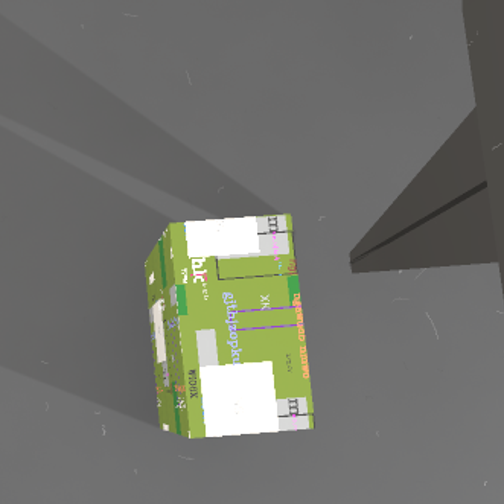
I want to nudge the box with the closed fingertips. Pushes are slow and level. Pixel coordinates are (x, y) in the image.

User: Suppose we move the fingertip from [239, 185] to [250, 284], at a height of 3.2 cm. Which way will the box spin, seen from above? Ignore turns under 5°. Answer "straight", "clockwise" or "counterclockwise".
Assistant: clockwise
